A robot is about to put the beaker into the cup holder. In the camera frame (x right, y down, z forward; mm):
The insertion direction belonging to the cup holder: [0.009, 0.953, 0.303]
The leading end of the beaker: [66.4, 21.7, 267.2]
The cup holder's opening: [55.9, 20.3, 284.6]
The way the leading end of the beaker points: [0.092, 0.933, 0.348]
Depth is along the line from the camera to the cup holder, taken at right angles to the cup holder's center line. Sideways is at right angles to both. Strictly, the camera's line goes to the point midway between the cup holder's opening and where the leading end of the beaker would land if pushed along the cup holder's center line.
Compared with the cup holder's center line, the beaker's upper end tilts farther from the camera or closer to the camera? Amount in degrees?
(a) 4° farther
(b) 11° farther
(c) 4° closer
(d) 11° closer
c
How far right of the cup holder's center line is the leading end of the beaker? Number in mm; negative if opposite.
14
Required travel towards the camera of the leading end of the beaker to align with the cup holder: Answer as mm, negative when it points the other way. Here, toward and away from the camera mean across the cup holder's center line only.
-14
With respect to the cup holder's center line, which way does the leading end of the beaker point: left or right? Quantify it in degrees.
Right, 4°
